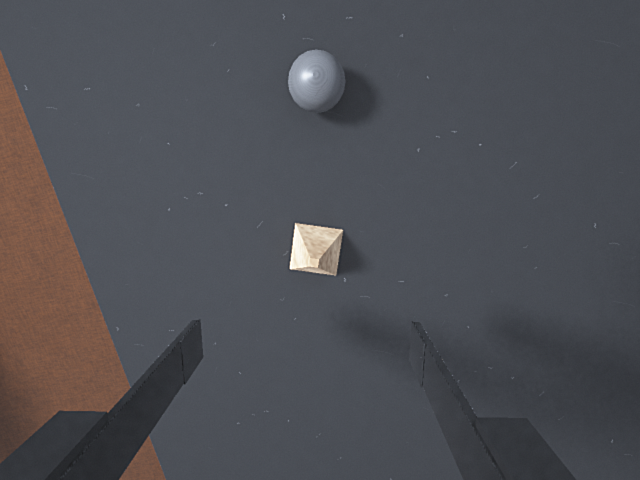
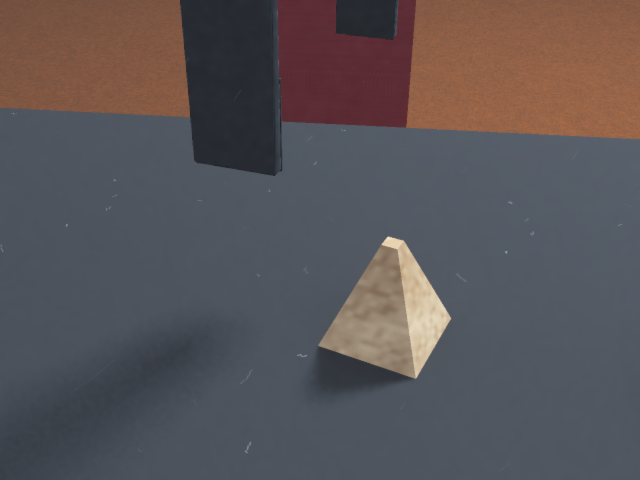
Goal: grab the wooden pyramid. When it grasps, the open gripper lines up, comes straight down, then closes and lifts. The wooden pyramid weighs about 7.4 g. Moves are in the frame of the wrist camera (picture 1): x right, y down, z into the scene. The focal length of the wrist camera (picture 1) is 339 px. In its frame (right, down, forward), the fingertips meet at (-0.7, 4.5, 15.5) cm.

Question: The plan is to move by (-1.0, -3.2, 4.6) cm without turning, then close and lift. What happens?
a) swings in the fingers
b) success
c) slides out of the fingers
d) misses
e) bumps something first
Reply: b
